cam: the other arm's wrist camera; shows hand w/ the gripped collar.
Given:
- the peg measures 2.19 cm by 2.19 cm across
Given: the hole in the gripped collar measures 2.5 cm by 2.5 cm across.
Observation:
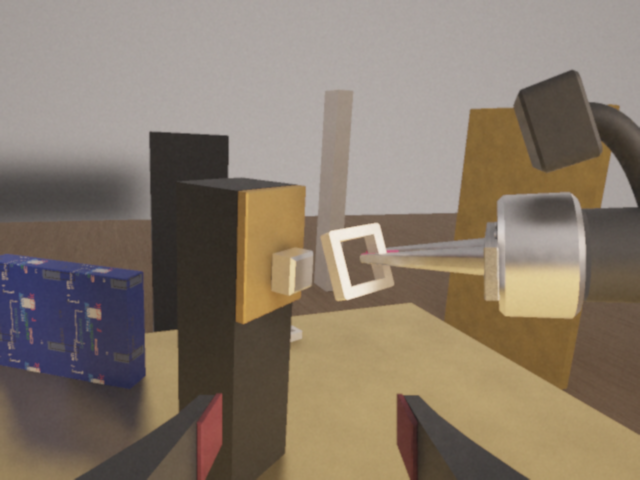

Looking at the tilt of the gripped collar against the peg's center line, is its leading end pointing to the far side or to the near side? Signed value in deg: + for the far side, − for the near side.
27
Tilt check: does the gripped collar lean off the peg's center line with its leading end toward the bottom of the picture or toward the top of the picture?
down
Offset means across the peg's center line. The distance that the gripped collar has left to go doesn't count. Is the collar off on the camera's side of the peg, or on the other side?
the other side
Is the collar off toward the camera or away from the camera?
away from the camera
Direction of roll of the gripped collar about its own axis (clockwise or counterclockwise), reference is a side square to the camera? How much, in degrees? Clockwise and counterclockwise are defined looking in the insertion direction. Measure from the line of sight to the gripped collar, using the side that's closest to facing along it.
1 degree clockwise
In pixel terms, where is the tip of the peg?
(303, 273)
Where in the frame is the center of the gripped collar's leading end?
(353, 262)
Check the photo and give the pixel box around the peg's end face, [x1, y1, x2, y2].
[294, 255, 313, 292]
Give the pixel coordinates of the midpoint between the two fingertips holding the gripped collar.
(363, 256)
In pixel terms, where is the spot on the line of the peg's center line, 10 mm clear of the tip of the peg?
(318, 277)
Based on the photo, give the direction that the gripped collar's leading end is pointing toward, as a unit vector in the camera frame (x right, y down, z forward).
[-0.57, 0.20, 0.80]
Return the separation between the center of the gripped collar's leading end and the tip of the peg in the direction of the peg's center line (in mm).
27.7
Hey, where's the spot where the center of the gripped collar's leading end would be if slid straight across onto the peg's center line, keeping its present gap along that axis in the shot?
(346, 283)
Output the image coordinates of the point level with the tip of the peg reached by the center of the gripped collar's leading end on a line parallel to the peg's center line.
(311, 253)
